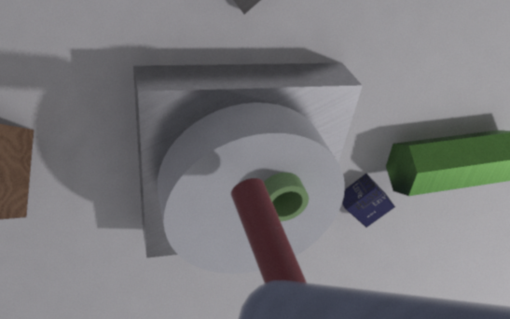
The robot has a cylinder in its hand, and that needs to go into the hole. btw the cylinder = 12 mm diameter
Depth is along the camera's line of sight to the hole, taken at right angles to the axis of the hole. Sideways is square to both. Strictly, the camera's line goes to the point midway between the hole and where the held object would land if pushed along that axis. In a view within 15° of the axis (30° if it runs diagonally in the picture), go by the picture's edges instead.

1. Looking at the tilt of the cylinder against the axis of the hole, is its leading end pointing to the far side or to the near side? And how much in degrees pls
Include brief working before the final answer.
If it were straight, the cylinder would be seen about 43° from end-on
It's seen about 57° from end-on
Its tail end leans 57 - 43 = 14° to the far side, so its leading end points to the near side
Final answer: 14 deg to the near side
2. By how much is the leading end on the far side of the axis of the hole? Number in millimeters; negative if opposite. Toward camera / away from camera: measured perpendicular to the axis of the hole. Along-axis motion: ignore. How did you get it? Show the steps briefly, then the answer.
Leading end at (247, 189), hole at (286, 204)
Gap along the axis ≈ 4.1 mm
Pushed straight in, it lands at (244, 181)
Its miss has a component of 37.6 px to the near side
Scale that way ≈ 1.97 px/mm
Offset = 37.6 / 1.97 = 19.1 mm
Final answer: -19.1
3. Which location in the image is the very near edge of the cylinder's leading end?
(242, 180)
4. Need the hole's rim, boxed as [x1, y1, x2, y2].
[270, 191, 302, 216]
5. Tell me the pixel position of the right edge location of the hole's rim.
(302, 197)
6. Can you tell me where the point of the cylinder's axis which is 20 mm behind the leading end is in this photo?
(267, 237)
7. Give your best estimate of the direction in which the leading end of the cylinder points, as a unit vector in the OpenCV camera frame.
[-0.30, -0.82, 0.49]
